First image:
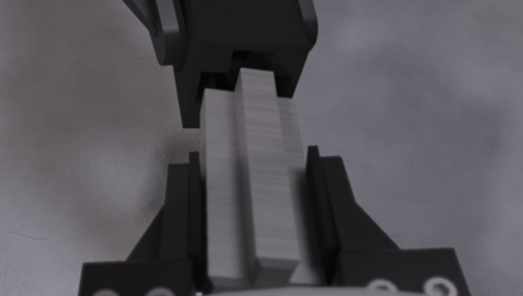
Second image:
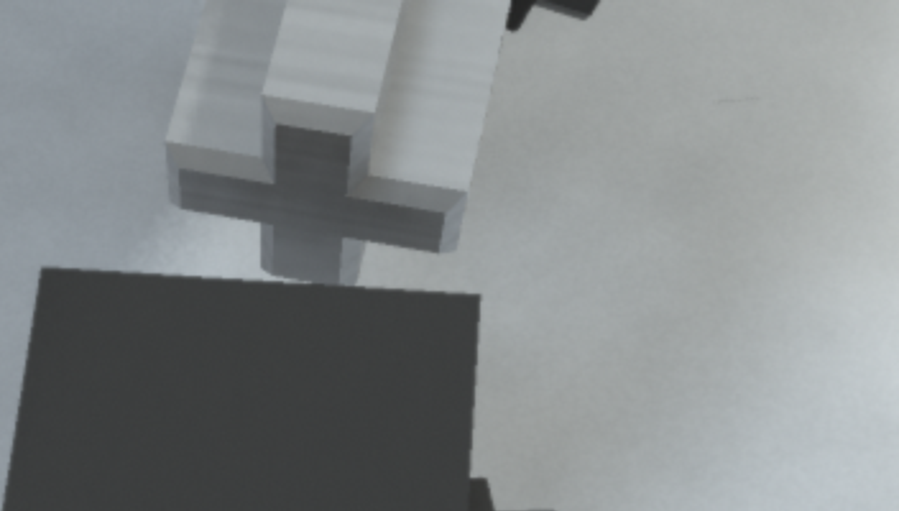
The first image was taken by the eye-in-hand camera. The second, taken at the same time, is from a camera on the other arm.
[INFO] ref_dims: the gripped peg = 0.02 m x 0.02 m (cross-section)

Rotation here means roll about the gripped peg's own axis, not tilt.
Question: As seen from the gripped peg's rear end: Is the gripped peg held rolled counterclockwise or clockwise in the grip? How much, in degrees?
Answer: clockwise, 13°

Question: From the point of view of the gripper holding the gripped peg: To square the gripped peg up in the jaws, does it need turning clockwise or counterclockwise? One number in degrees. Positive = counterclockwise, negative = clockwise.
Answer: 13

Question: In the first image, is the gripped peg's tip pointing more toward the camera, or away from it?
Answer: away

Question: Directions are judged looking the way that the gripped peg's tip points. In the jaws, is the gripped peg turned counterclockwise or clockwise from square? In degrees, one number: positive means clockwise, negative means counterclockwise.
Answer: 13

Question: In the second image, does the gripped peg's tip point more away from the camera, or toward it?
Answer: toward
